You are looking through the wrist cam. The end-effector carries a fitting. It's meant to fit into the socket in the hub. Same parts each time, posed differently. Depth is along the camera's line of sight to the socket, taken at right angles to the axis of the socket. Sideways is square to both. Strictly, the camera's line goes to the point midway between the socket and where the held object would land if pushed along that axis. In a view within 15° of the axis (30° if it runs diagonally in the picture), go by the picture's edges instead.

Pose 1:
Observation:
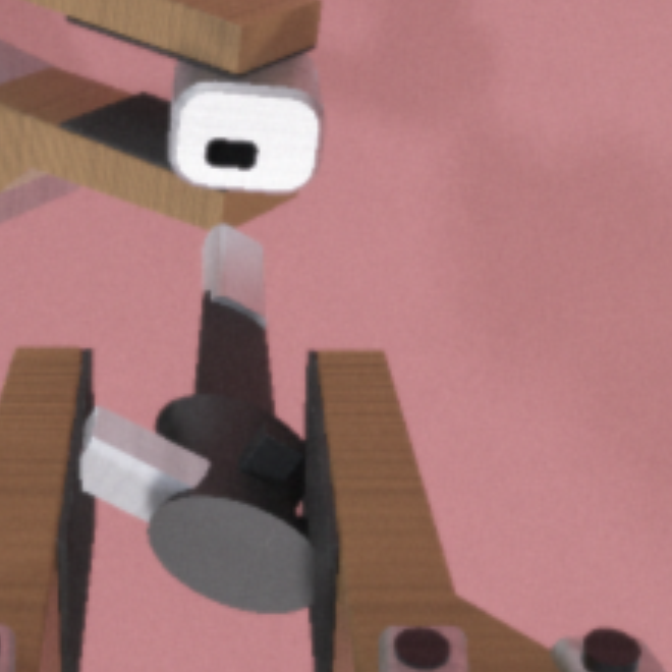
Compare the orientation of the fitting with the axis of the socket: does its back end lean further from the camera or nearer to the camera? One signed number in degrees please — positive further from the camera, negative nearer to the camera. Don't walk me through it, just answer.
1
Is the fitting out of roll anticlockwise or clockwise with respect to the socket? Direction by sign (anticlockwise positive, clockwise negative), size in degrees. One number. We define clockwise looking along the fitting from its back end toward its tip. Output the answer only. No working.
-26
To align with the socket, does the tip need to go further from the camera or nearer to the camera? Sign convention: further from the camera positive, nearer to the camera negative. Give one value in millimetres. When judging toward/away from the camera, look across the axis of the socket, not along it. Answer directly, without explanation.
-2.8
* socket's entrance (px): (231, 154)

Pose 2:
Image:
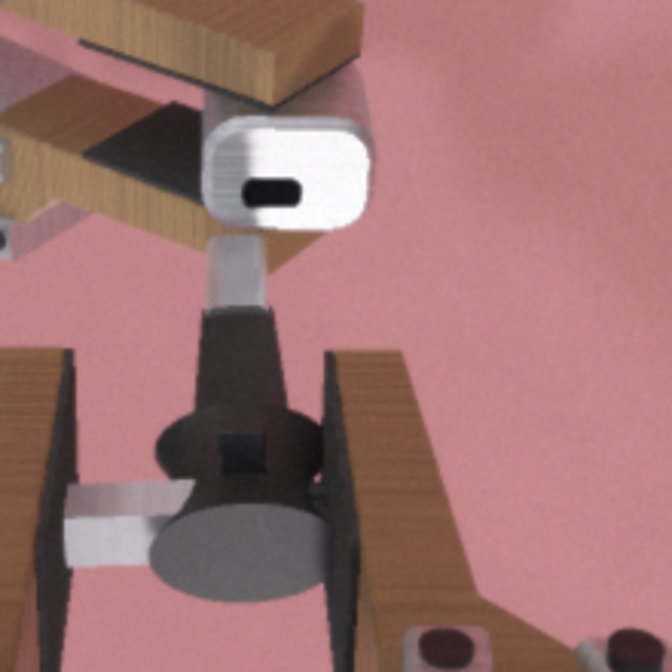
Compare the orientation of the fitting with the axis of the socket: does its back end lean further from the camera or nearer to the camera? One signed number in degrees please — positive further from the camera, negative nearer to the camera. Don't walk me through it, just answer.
-6
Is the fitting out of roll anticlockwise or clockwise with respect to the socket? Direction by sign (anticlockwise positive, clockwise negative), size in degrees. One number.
3
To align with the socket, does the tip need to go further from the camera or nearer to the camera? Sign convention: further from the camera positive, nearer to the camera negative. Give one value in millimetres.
-8.7
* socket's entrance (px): (272, 193)

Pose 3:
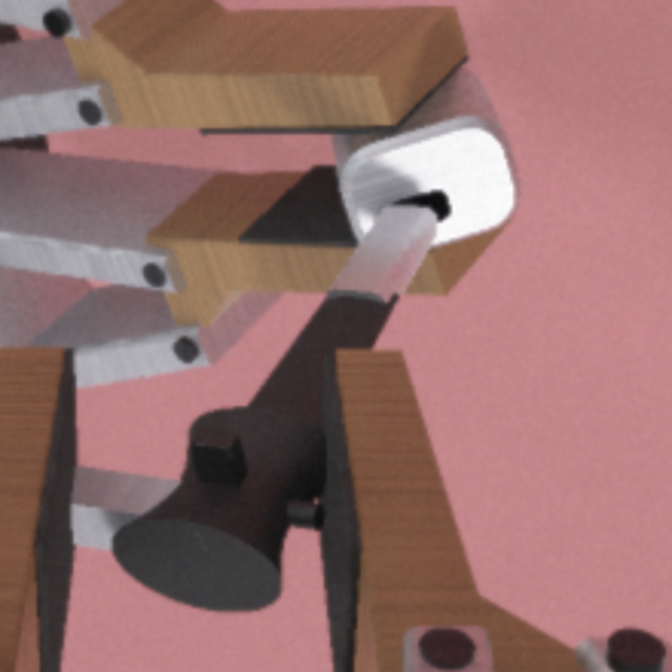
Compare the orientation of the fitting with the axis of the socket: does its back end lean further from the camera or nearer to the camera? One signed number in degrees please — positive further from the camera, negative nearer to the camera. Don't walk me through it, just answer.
1
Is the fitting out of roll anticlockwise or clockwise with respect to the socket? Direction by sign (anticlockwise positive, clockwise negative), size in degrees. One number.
-8
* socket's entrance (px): (420, 211)

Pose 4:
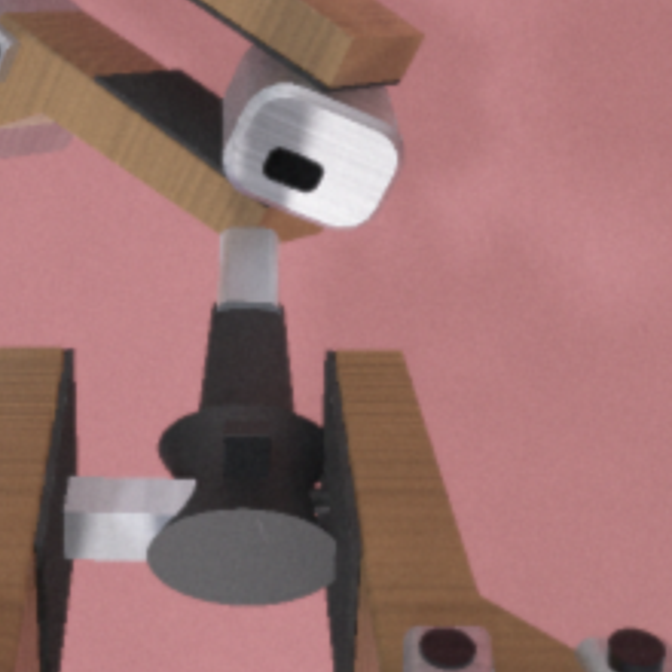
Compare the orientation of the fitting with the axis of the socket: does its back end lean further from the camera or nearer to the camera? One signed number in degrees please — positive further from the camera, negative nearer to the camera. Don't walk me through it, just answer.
1
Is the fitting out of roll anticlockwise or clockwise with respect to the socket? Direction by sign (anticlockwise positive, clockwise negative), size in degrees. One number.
23
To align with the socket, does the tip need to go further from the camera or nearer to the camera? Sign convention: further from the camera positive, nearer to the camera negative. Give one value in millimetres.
-10.2
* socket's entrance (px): (293, 170)

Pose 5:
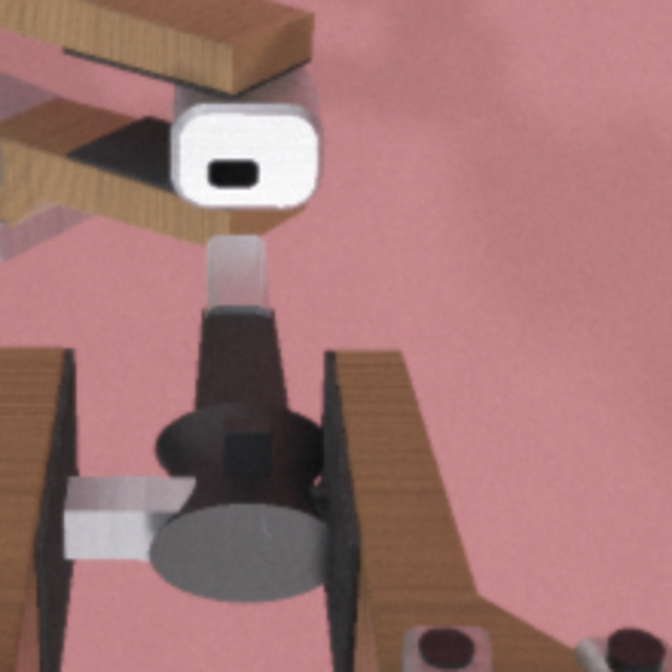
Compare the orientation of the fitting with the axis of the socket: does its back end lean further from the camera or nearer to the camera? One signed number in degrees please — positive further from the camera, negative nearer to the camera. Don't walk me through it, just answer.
0
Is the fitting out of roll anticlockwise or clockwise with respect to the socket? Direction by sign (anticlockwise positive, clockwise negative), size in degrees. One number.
0
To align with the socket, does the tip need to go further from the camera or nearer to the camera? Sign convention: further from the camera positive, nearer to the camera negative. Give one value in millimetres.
0.0
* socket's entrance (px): (233, 173)

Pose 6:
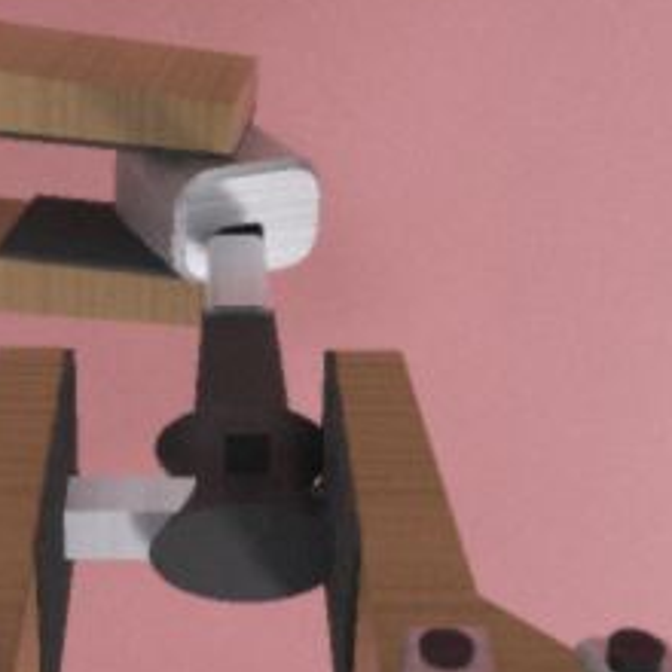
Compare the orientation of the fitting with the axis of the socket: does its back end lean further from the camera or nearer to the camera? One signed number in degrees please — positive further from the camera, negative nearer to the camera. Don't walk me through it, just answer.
-19
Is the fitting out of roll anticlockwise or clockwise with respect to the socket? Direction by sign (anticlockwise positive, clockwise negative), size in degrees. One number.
2
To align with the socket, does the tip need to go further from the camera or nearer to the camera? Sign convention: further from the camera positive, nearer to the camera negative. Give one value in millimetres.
1.3
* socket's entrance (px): (238, 241)

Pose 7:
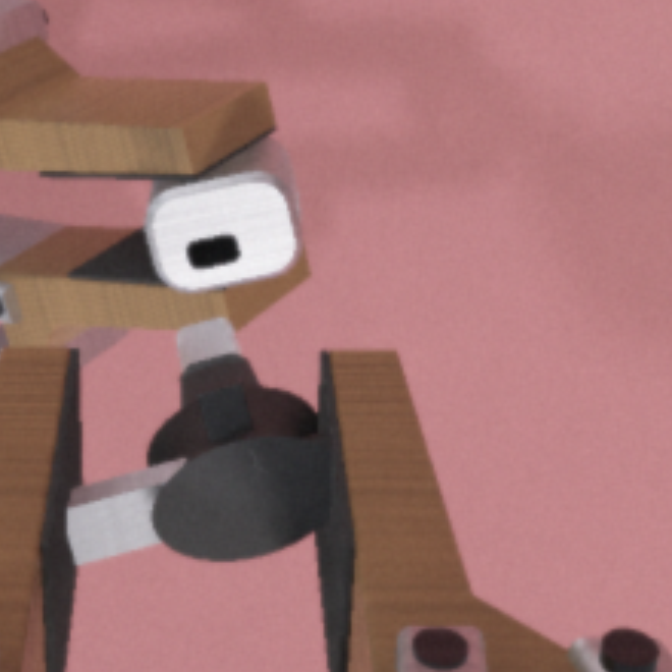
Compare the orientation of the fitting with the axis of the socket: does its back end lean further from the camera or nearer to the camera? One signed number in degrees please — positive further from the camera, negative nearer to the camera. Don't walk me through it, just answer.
-11
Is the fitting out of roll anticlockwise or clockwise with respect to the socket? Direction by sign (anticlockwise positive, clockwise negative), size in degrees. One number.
1
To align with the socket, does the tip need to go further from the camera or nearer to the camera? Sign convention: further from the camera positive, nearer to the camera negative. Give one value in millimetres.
-3.9
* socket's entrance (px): (213, 252)
